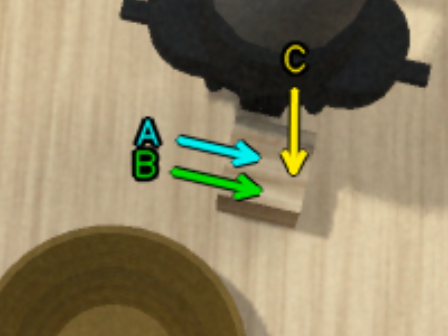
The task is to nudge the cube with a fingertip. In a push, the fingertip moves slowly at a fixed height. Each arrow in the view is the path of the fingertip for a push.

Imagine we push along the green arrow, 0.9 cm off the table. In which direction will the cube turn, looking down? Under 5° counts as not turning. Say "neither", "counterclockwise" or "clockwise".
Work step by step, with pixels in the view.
The push goes from (174, 171) to (256, 190).
In the view, it goes mostly right.
The center of mass is at (265, 172). Projected to the push's height, it's at (264, 177).
The push's line passes below the center of mass.
Pushing right, below the center of mass, turns it counterclockwise.
Answer: counterclockwise
